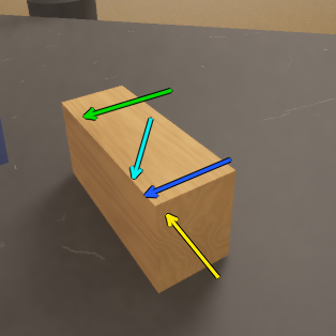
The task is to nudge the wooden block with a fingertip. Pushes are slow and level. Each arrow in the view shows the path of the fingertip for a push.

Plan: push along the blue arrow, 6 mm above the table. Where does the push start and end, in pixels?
From (229, 159) to (146, 194)

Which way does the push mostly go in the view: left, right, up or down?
left

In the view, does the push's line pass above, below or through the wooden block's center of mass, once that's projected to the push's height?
Through it

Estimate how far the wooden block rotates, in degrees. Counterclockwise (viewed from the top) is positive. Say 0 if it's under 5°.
0
